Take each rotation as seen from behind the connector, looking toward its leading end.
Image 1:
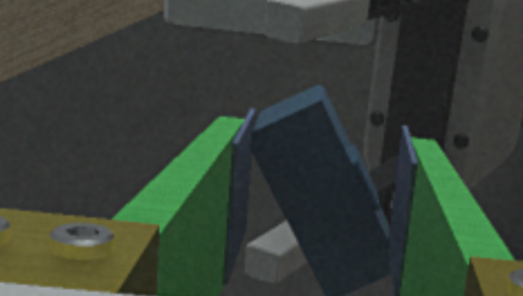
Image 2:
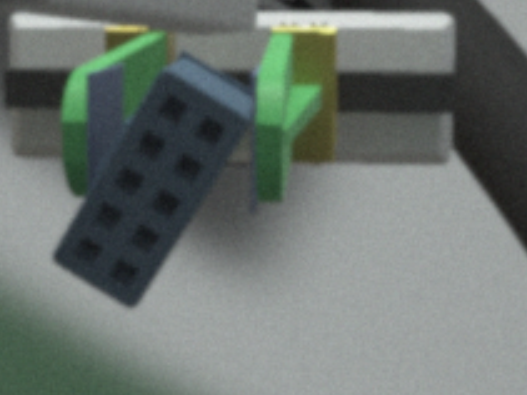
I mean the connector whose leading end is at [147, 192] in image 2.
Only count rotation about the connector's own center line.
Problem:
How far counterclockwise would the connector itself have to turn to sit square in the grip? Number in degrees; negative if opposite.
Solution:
-31
